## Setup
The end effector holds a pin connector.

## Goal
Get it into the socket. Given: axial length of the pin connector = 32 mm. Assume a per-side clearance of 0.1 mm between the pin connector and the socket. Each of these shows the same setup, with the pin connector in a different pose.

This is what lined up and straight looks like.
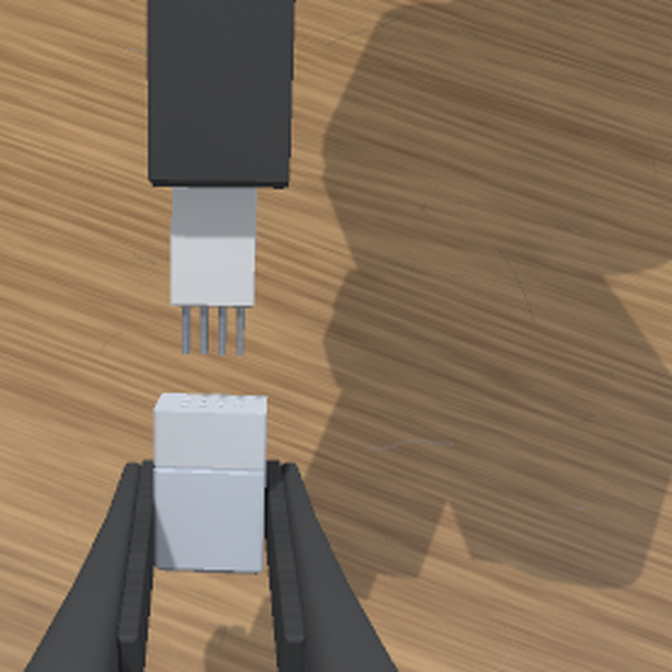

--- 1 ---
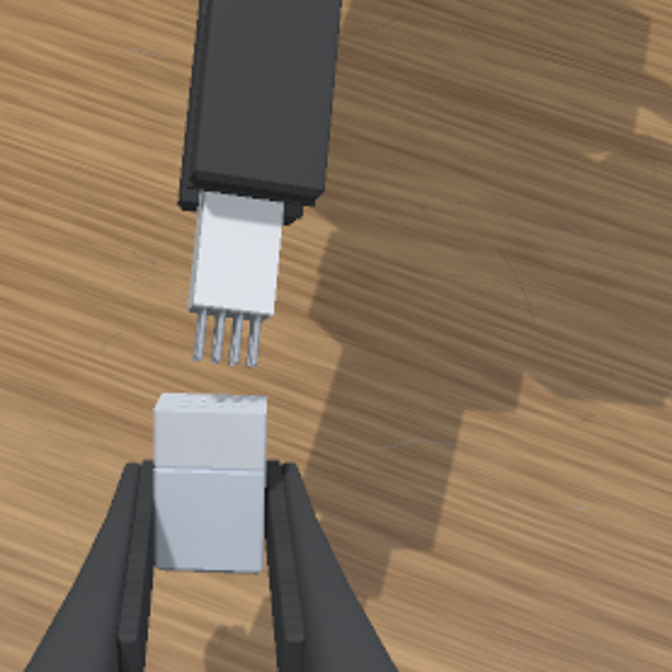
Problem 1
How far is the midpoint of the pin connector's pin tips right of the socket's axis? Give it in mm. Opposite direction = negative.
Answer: 2
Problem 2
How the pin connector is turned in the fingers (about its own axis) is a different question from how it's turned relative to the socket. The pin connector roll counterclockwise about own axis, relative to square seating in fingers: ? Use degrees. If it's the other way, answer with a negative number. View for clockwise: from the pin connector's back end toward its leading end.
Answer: 0
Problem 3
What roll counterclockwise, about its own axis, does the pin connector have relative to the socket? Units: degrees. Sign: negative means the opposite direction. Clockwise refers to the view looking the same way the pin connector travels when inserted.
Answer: 12
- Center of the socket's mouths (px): (212, 403)
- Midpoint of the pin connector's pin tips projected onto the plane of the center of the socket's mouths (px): (223, 406)

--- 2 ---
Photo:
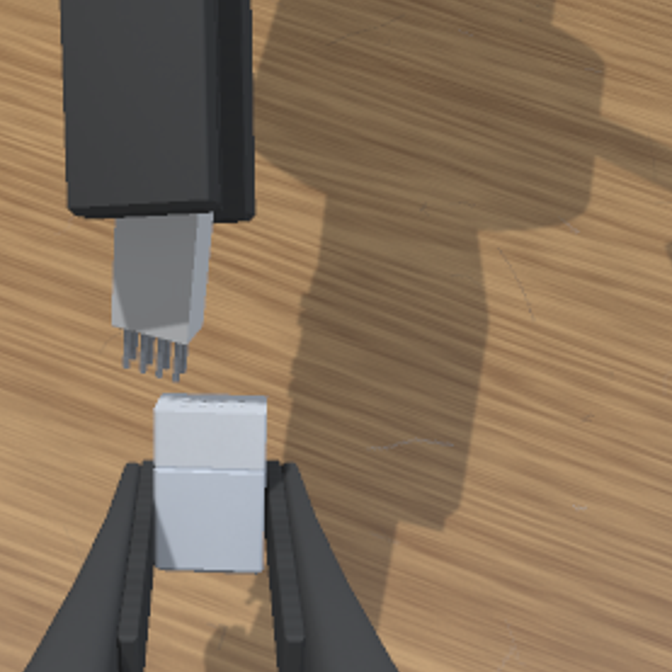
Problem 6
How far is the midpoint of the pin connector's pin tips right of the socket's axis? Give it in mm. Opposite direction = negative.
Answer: -8
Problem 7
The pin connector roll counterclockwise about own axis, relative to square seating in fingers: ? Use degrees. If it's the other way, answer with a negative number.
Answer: 2
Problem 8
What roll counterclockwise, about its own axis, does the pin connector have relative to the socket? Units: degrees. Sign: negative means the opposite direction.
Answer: -15
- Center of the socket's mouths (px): (212, 403)
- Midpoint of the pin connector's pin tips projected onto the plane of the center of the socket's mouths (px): (154, 401)

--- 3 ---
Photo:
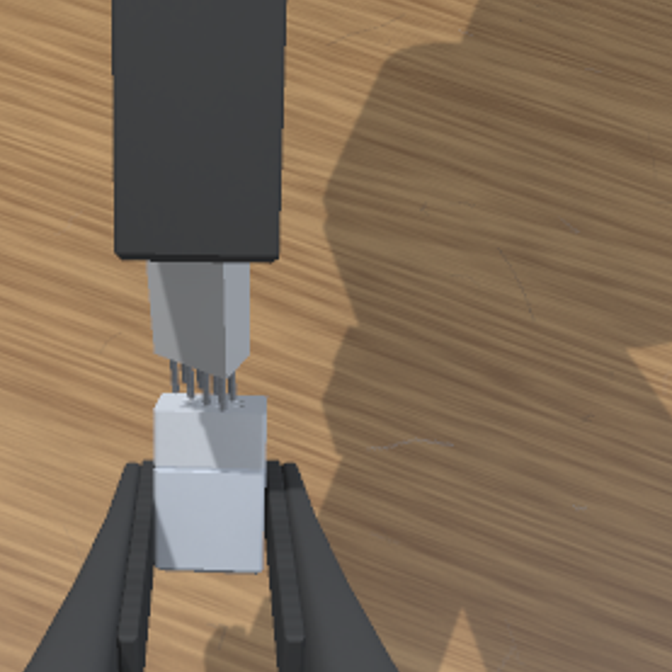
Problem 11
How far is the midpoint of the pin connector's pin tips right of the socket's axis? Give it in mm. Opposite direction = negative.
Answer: -1
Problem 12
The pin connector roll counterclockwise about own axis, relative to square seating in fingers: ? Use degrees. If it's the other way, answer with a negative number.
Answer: -28
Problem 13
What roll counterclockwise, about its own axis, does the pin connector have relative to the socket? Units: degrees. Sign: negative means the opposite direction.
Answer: -28
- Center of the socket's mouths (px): (212, 403)
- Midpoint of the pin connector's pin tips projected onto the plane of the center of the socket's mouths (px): (203, 411)

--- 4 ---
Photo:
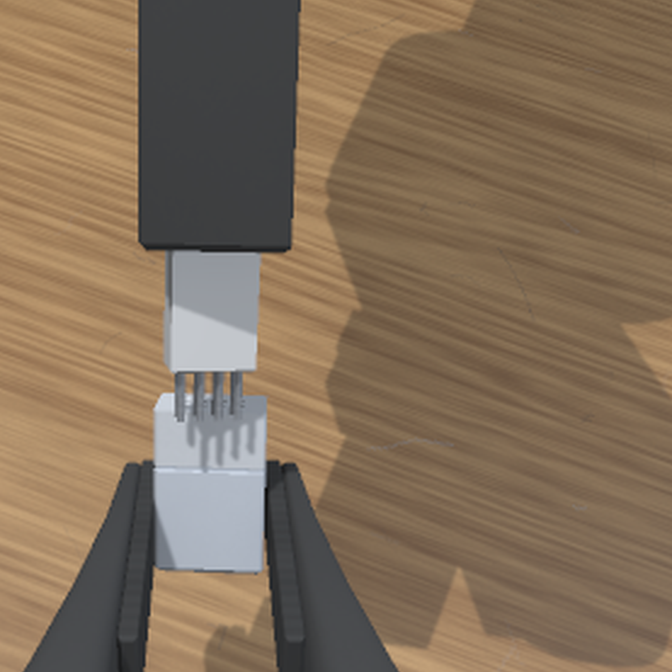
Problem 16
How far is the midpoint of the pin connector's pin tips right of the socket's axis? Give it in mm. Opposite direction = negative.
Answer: -1
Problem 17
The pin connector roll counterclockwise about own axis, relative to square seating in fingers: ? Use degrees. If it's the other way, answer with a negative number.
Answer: 15
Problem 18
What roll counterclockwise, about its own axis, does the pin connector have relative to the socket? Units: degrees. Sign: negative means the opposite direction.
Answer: 15
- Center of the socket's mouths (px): (212, 403)
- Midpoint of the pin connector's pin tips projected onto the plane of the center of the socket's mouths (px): (207, 419)

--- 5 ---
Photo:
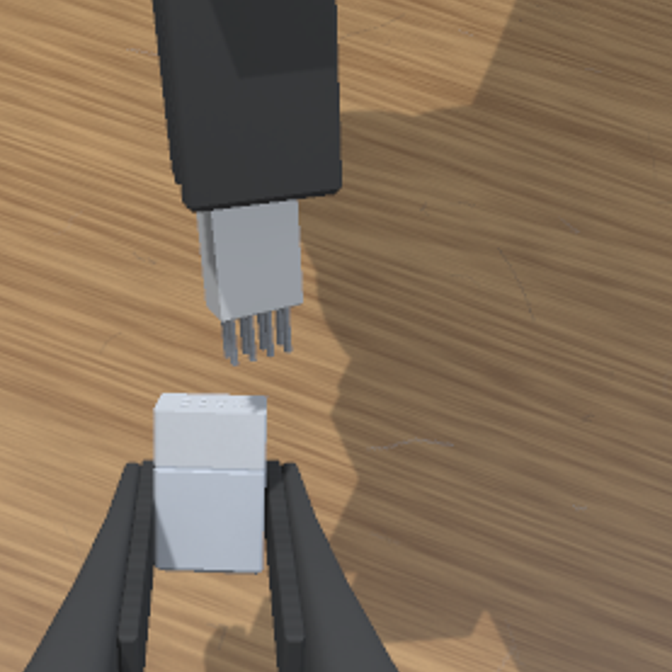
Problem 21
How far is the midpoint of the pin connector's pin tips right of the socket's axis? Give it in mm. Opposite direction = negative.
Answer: 6
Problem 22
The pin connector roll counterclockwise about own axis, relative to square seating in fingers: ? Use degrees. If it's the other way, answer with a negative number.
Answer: 12
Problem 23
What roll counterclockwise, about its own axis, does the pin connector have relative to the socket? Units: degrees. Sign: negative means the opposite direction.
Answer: 22
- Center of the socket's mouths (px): (212, 403)
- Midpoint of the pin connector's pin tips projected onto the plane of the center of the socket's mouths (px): (256, 416)
